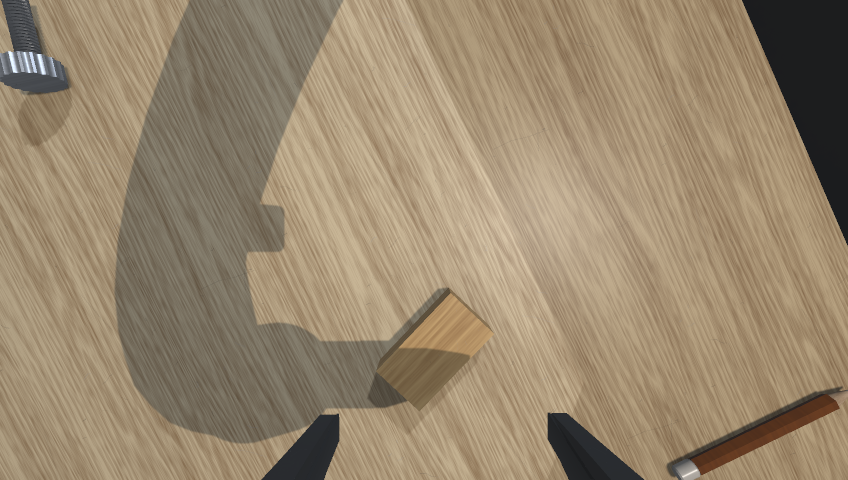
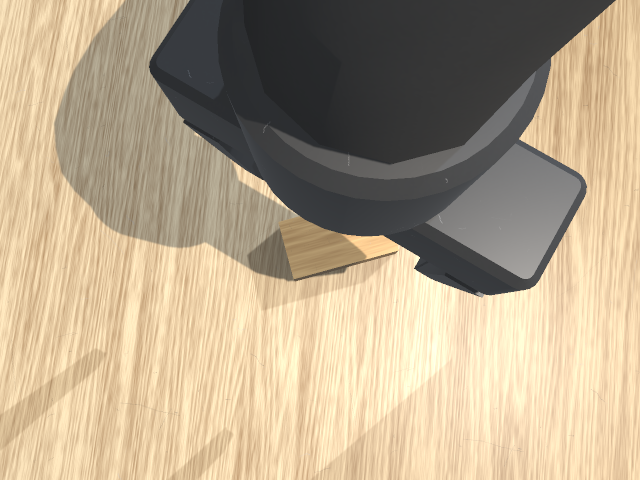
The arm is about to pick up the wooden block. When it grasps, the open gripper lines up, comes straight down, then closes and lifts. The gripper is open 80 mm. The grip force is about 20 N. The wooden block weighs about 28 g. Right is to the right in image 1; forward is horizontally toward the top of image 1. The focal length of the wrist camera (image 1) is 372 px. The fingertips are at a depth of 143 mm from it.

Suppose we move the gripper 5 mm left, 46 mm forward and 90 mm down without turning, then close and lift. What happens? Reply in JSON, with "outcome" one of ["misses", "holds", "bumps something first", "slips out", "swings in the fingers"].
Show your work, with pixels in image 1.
Open fingertips: [364, 275] and [493, 274]
Their height above the table: 9 mm
Way in: clear.
Between the pads: nothing. They close 4 mm to the side of it.
Answer: {"outcome": "misses"}

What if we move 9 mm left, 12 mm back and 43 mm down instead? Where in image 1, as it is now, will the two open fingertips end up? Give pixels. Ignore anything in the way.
[340, 404] and [500, 403]

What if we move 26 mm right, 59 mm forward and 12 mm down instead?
[407, 270] and [603, 269]

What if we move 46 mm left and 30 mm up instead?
[167, 479] and [428, 478]

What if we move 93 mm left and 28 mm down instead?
[153, 393] and [326, 392]

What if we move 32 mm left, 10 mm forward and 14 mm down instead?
[272, 385] and [461, 384]

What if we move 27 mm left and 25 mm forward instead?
[269, 361] and [478, 360]

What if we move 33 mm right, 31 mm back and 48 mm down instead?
[424, 435] and [579, 434]

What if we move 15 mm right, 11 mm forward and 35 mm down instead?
[387, 363] and [554, 362]
